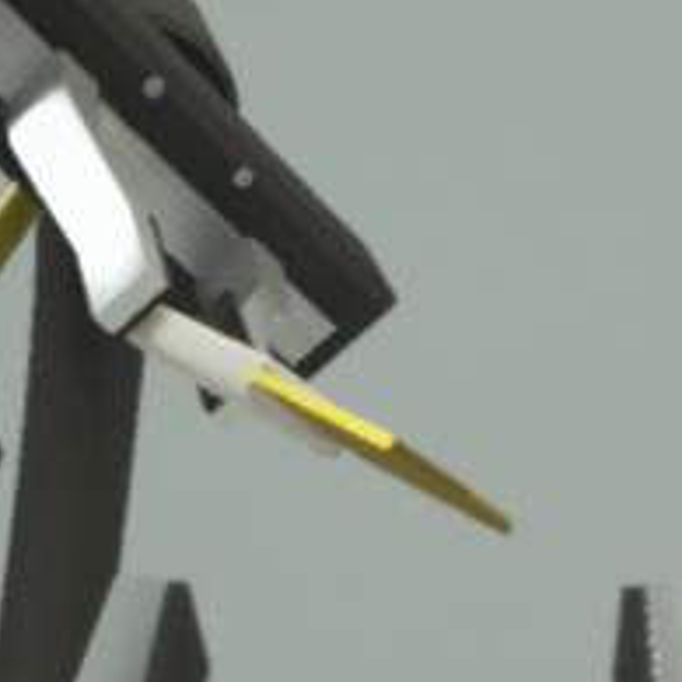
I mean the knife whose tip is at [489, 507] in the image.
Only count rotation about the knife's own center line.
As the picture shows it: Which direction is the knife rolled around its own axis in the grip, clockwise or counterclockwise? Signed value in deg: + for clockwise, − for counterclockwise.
-4
